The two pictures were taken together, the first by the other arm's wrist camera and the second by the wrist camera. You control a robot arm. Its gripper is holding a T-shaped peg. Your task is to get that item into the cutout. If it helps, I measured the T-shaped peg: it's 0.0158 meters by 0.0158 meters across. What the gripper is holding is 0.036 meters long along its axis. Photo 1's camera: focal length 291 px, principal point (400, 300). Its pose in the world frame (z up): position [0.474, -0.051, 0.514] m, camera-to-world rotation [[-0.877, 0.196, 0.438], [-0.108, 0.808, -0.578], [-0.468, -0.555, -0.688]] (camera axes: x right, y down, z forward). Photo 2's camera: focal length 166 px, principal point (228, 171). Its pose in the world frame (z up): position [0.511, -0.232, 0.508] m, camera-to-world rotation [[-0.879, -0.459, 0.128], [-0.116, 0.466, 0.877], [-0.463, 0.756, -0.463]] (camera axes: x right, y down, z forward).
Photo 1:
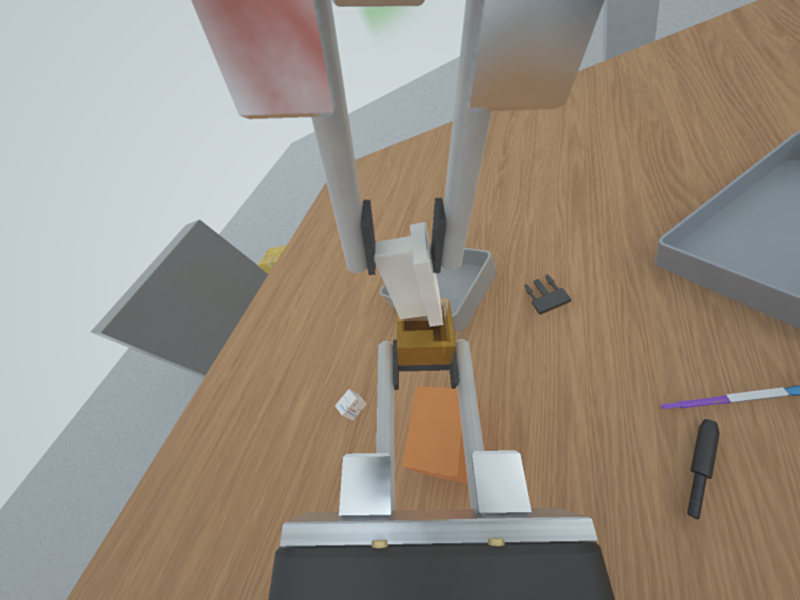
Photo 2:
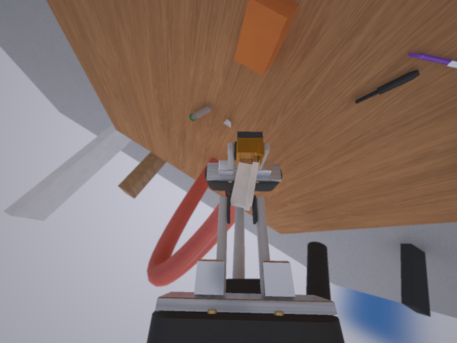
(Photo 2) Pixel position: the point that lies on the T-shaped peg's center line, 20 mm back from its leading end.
(244, 186)
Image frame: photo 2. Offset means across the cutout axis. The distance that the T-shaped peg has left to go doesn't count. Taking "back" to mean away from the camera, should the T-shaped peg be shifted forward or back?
back
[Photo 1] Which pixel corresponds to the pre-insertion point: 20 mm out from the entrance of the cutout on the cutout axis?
(427, 290)
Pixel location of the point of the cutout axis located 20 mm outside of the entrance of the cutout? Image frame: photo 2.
(250, 182)
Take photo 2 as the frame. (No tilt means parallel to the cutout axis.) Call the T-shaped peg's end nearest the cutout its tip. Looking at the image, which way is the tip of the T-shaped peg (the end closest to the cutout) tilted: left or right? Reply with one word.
right
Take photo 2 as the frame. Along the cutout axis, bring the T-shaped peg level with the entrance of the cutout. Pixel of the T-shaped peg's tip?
(247, 160)
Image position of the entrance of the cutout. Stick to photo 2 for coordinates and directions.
(249, 161)
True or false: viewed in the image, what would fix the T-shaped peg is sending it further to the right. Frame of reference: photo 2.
True
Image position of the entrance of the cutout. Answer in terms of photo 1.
(424, 321)
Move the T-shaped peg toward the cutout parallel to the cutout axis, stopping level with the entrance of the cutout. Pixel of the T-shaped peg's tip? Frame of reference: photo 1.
(420, 317)
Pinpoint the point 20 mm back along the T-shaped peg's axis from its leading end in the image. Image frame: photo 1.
(410, 278)
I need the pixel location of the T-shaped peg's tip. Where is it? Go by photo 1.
(420, 310)
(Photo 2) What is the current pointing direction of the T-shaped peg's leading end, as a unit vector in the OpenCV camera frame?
[0.21, -0.87, 0.44]
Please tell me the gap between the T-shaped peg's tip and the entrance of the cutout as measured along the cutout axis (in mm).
4.9
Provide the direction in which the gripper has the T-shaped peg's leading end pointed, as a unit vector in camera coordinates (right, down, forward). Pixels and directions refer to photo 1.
[0.22, 0.55, 0.80]
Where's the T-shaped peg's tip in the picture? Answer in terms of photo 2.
(248, 165)
